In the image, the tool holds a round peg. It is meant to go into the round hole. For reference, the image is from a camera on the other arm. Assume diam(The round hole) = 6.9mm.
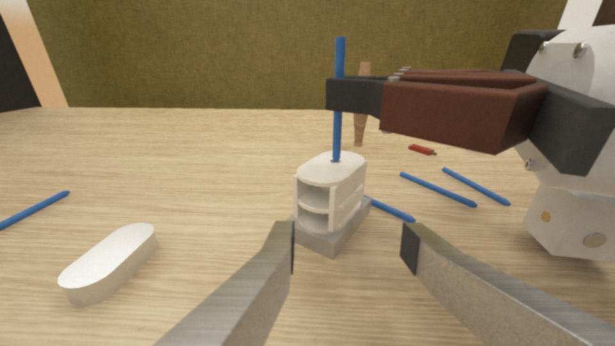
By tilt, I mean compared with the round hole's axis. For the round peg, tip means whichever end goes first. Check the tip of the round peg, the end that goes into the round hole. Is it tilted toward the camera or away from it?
Away from it

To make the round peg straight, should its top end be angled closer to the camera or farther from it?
It should be angled farther from the camera.

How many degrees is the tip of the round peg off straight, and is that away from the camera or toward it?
3°, away from the camera
